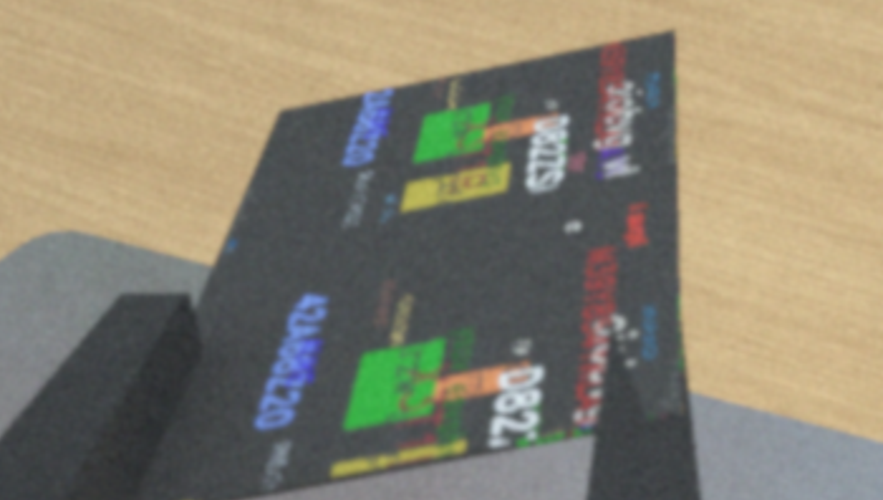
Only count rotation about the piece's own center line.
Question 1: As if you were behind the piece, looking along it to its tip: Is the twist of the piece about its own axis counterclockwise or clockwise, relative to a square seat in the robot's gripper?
Counterclockwise
